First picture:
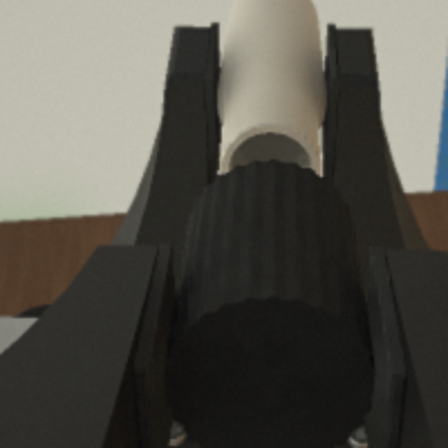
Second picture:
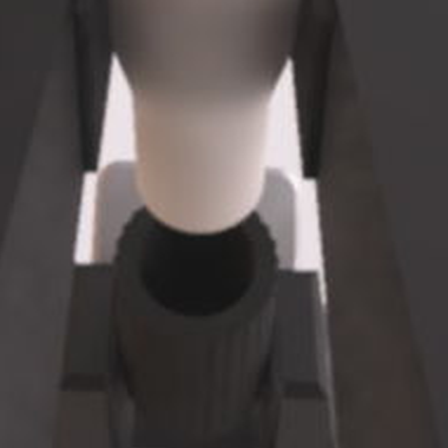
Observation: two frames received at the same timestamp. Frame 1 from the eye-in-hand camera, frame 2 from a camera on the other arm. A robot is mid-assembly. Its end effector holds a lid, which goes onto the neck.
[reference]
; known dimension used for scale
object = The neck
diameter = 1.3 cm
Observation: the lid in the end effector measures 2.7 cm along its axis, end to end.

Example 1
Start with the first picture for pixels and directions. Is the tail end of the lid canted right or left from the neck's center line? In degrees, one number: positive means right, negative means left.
0
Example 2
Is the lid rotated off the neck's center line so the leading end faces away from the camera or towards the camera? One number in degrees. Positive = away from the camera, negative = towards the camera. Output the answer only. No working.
0
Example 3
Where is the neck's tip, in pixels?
(270, 171)
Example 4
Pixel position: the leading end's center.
(270, 236)
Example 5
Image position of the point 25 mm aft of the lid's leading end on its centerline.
(269, 370)
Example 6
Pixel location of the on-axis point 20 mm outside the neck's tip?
(268, 249)
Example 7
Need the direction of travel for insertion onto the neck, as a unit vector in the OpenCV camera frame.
[0.03, -0.51, 0.86]
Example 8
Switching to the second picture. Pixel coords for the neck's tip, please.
(199, 175)
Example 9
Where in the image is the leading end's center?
(196, 259)
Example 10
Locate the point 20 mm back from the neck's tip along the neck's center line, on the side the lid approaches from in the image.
(197, 272)
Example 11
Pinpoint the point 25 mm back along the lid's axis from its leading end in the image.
(194, 356)
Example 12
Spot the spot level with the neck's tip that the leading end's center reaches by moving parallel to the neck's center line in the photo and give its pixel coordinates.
(197, 175)
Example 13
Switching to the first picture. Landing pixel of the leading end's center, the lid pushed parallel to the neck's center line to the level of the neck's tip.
(271, 171)
